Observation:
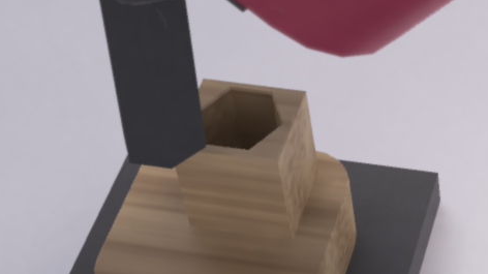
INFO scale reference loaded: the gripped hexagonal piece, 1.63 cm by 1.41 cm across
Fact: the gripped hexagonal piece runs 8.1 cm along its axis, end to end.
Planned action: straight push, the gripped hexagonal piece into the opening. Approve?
Not yet. Tilt the gripped hexagonal piece's back end 4° left and 6° closer to the camera, pivoting on its tip. Shift the gripped hexagonal piece 0.015 m right and 0.009 m farther from the camera. Then push it straight in.
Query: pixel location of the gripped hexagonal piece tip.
(165, 145)
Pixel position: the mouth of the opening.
(239, 117)
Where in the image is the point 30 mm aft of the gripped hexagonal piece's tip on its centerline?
(144, 15)
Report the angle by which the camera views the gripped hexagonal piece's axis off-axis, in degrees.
50°
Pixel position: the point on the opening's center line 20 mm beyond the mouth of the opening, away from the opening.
(224, 43)
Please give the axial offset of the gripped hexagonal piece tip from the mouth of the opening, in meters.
0.006 m
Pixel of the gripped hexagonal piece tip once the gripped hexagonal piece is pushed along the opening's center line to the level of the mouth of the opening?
(171, 167)
